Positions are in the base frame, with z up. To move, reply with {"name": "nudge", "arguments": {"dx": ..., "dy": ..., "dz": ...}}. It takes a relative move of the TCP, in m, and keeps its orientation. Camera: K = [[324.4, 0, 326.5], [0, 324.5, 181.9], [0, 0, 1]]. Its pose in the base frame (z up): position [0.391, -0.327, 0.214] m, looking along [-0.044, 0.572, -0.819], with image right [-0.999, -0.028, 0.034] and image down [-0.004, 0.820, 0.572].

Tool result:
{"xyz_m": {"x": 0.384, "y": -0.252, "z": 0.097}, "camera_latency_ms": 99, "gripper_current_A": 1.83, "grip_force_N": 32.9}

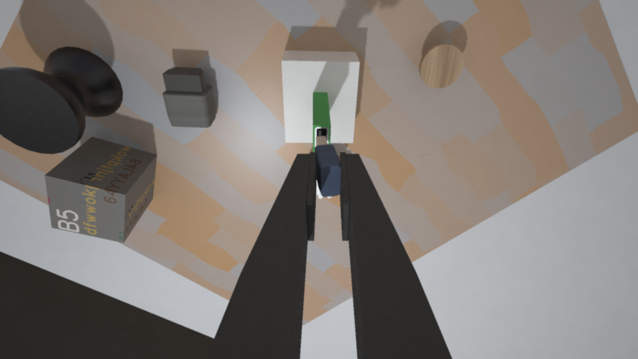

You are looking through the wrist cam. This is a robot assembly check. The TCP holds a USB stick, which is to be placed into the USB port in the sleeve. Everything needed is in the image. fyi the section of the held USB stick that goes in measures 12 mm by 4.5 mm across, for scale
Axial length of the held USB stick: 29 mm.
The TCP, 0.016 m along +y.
{"name": "nudge", "arguments": {"dx": 0.000, "dy": 0.016, "dz": 0.000}}
